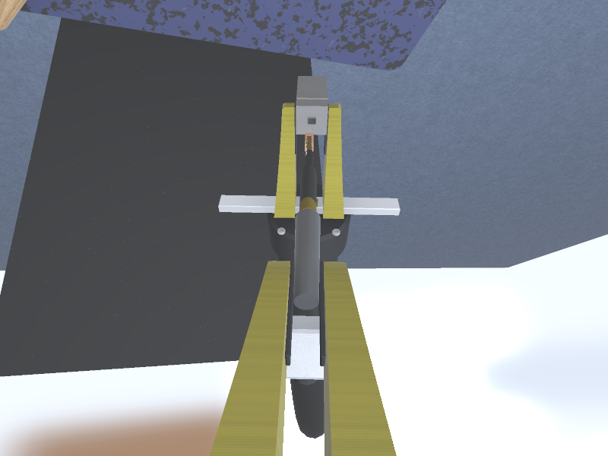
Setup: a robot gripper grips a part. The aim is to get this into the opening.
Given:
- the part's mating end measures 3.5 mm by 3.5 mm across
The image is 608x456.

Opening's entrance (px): (311, 120)
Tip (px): (309, 136)
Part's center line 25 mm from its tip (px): (308, 172)
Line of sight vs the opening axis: 29°
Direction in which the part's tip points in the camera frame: [0.02, -0.71, 0.70]
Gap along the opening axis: 25.0 mm
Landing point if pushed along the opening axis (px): (309, 108)
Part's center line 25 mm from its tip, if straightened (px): (308, 172)
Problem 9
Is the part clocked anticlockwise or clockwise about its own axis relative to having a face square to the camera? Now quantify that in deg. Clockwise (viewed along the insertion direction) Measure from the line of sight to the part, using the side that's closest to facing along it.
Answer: Hard to tell from this view: probably between 27° clockwise and 8° anticlockwise. I'd look again from closer, or from another side.
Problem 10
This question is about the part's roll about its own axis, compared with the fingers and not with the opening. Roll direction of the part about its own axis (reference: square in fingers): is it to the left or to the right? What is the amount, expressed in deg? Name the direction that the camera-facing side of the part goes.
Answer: Unclear from this view: probably between 13° left and 23° right. I'd look again from closer, or from another side.
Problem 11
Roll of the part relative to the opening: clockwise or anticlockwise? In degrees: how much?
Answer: Unclear from this view: probably between 13° clockwise and 23° anticlockwise. A closer look or another angle would help.
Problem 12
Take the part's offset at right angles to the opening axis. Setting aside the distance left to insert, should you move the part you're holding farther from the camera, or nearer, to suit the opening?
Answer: Farther
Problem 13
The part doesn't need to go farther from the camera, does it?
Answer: Yes, it does.
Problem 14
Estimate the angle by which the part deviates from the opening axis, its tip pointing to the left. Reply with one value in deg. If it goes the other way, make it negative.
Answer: 0
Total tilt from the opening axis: 0°
